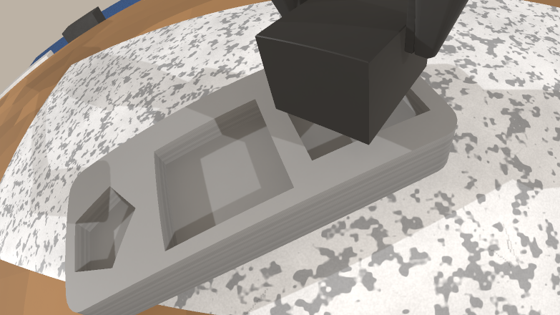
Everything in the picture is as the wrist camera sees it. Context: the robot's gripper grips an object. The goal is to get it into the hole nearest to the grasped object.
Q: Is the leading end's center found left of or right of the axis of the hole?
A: right

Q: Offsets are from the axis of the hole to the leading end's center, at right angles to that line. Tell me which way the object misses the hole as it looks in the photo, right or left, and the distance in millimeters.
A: Right, 2 millimeters

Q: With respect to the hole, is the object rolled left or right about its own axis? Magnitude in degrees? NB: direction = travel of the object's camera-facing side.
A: 33.7° right

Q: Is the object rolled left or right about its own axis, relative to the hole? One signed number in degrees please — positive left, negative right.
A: -33.7

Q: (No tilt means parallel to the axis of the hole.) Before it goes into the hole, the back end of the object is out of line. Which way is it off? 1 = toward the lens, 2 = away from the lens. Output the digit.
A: 2

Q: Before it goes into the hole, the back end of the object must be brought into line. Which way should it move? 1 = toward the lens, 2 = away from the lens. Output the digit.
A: 1

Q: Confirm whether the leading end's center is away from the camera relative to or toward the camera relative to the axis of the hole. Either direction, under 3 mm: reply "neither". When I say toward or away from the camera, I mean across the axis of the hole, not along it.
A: neither

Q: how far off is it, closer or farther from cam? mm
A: closer, 2 mm
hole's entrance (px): [351, 102]
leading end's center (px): [355, 84]
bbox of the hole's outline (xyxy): [279, 59, 430, 160]
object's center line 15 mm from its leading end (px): [354, 44]
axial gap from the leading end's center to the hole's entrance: 9 mm
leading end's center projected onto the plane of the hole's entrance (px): [358, 104]
